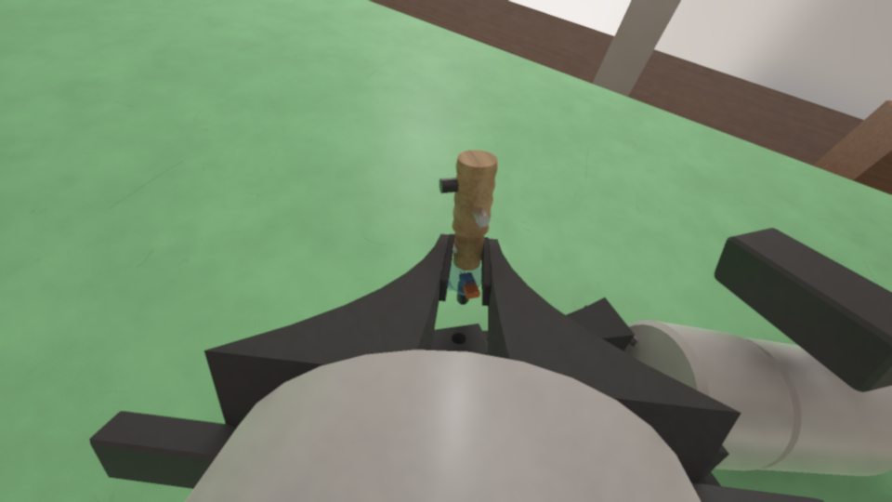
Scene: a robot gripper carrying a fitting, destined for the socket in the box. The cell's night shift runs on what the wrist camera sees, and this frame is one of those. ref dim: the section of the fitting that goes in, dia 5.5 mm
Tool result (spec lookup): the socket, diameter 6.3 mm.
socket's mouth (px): (458, 338)
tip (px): (462, 301)
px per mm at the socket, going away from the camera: 1.8
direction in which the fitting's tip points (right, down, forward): [-0.04, 0.77, 0.64]
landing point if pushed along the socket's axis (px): (461, 310)
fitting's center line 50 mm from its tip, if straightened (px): (473, 193)
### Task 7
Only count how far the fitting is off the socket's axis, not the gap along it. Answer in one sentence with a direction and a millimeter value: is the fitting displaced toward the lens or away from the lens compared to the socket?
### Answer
It is displaced 16.8 mm away from the lens.
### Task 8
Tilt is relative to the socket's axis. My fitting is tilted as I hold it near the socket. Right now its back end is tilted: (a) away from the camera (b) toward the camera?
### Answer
b
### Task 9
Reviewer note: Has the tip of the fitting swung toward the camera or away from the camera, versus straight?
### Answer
The tip has swung 8° away from the camera.
